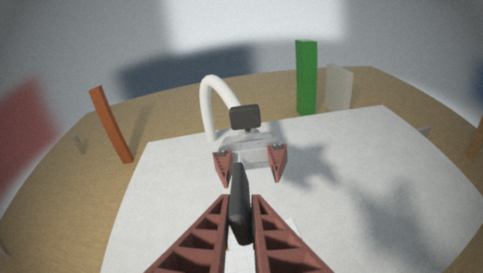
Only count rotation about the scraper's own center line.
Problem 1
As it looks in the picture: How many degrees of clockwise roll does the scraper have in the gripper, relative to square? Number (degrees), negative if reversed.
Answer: -17
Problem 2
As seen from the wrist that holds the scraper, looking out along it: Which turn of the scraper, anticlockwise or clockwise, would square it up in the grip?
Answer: Clockwise
